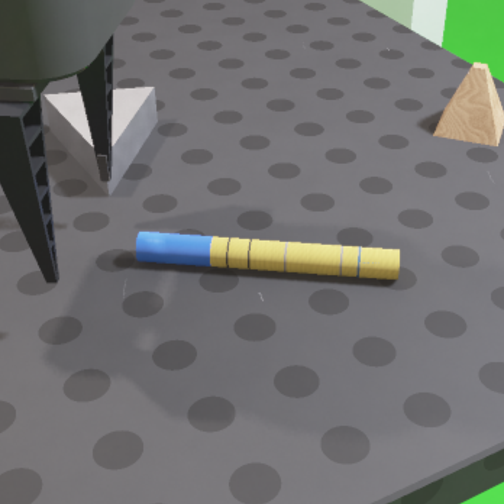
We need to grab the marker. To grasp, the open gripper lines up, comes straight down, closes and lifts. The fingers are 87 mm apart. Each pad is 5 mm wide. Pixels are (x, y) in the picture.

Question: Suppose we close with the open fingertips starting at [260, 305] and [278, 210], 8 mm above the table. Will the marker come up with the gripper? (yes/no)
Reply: yes
